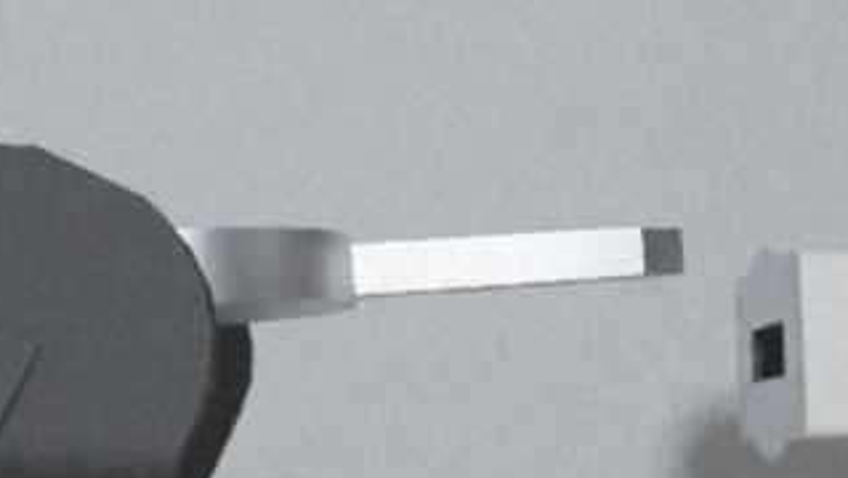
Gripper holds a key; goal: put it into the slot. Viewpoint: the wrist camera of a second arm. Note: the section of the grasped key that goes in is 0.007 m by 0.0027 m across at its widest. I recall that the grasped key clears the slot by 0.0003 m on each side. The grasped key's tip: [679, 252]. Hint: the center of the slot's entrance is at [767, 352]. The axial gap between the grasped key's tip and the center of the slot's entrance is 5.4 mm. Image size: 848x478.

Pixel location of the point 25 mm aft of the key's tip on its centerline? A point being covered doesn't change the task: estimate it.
[252, 280]

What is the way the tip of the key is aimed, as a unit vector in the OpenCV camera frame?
[0.97, -0.08, 0.21]

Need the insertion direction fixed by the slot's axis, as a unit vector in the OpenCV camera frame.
[0.98, -0.02, 0.20]

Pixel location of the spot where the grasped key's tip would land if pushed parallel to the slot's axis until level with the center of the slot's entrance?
[765, 251]

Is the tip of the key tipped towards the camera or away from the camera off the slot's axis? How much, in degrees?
Away, 1 degree

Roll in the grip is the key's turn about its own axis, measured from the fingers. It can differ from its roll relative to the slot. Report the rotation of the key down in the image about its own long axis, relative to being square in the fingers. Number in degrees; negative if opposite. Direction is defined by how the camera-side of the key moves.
0

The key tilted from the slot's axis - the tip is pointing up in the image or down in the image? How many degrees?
Up, 3 degrees
